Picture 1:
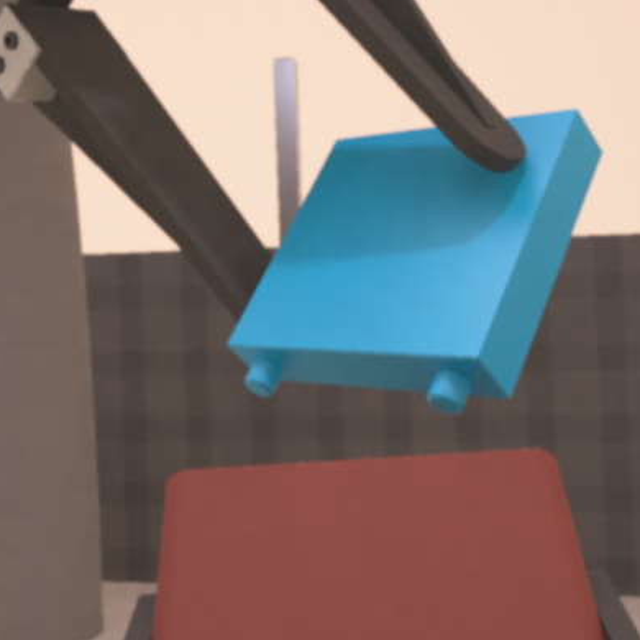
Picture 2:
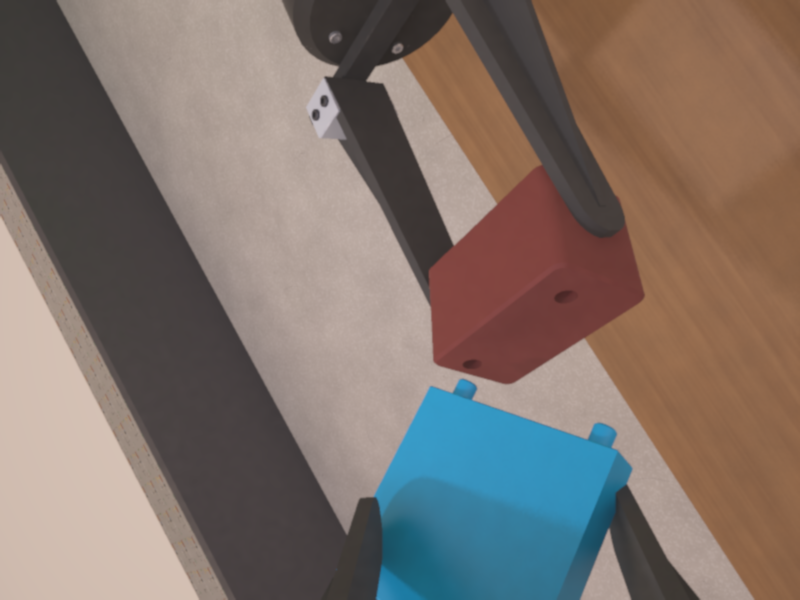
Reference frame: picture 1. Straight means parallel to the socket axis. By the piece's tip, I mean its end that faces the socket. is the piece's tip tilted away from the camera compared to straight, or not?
yes
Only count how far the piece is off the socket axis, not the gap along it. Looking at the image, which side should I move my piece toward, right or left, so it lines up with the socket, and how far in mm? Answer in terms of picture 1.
Right, 3.7 mm
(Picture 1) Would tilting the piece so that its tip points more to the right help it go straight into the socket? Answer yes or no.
yes
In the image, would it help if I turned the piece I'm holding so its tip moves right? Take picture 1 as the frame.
Yes
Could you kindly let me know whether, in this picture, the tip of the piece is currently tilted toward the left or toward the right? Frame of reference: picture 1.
The tip is tilted toward the left.
